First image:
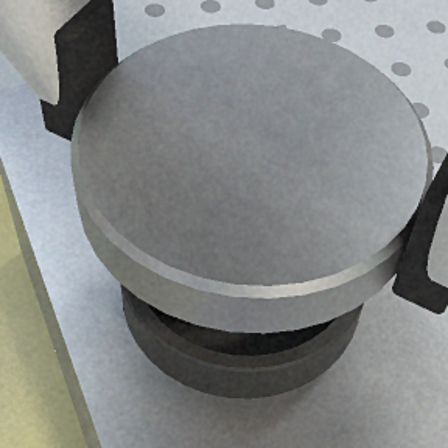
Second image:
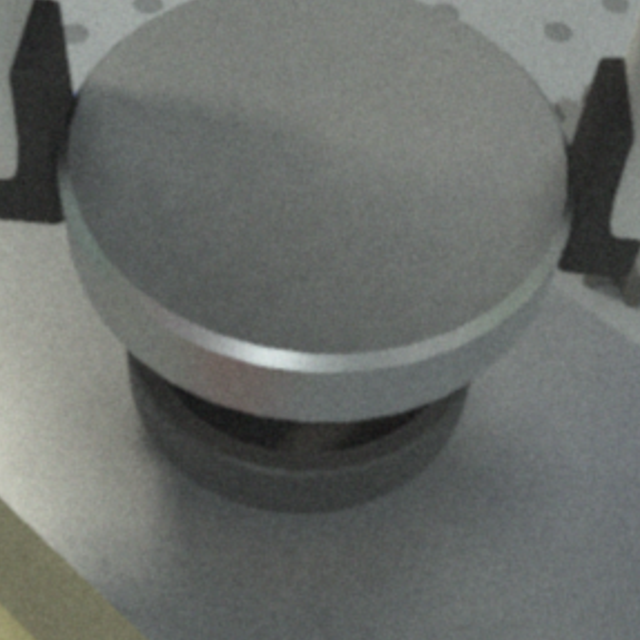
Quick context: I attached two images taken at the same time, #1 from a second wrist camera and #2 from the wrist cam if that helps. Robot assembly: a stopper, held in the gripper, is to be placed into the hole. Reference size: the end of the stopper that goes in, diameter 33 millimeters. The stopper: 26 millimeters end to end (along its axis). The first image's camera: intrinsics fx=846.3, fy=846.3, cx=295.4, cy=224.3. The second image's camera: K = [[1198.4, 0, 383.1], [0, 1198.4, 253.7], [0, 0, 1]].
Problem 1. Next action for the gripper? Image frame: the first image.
It's lined up and straight, so slide it straight in.
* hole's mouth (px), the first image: [246, 257]
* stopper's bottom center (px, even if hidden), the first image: [245, 256]
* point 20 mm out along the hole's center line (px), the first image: [254, 172]
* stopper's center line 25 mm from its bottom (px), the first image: [255, 146]
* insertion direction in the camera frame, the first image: [-0.10, 0.60, 0.79]
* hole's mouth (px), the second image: [305, 312]
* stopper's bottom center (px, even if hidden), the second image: [307, 311]
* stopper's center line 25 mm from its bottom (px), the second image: [322, 154]
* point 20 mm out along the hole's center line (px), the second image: [316, 192]
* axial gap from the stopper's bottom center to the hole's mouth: 0.2 mm
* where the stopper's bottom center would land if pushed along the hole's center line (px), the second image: [307, 312]
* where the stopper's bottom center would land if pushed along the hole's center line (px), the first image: [245, 257]
